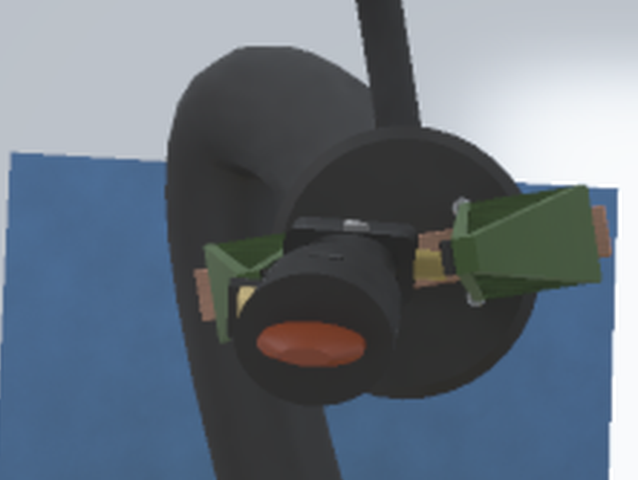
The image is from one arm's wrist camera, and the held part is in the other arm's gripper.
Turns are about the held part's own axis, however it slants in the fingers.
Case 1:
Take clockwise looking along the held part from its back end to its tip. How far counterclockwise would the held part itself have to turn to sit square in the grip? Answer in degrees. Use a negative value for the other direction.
-13
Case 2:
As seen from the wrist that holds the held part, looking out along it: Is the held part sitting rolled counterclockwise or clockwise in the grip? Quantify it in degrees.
Counterclockwise, 13°
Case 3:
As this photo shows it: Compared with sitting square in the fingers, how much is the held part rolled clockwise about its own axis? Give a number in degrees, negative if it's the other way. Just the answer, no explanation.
13
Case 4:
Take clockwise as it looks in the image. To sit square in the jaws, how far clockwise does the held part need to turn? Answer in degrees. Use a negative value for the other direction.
-13
